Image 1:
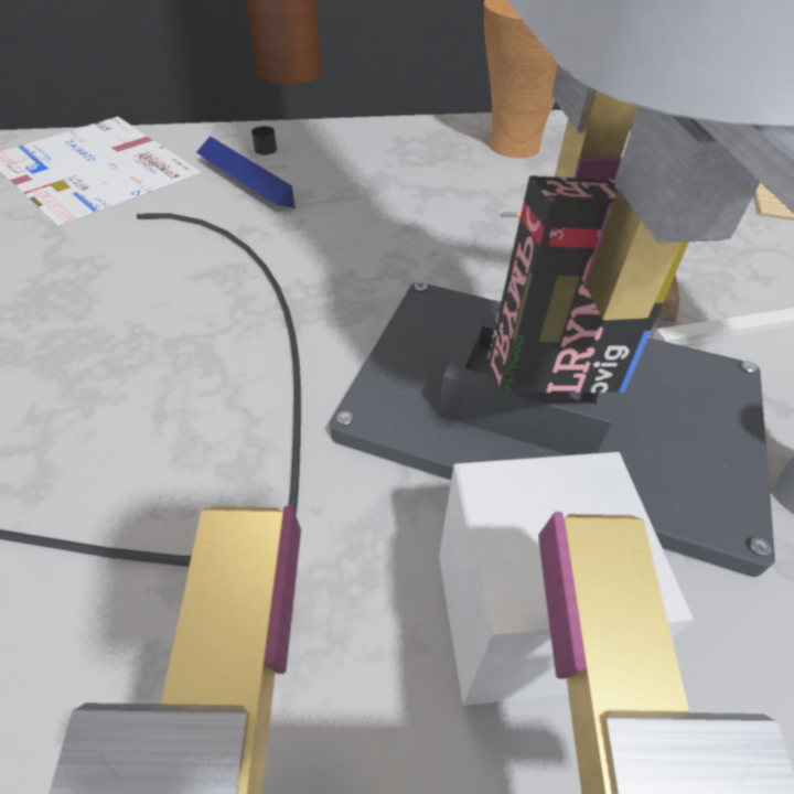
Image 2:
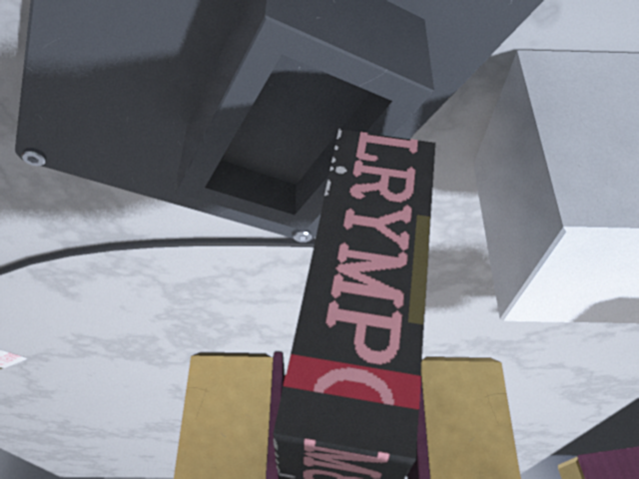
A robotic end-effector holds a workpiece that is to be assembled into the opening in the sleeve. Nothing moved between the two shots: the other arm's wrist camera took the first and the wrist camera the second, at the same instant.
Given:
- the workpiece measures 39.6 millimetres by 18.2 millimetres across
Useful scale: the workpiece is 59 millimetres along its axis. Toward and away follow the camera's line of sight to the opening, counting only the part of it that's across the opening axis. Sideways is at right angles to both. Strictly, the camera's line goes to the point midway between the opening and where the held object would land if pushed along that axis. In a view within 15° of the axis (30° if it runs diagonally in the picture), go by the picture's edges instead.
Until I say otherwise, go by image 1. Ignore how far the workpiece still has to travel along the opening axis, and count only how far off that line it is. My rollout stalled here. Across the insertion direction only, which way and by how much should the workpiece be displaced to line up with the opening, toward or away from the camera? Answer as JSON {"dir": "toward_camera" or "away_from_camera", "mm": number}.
{"dir": "away_from_camera", "mm": 17.8}

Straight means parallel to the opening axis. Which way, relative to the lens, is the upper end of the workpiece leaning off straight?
Away from the lens

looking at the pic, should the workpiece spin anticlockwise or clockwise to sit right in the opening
clockwise

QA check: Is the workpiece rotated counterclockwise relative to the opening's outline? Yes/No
Yes

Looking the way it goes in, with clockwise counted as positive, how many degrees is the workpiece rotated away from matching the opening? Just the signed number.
-26

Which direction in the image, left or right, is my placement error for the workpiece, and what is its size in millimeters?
Right, 7.1 mm
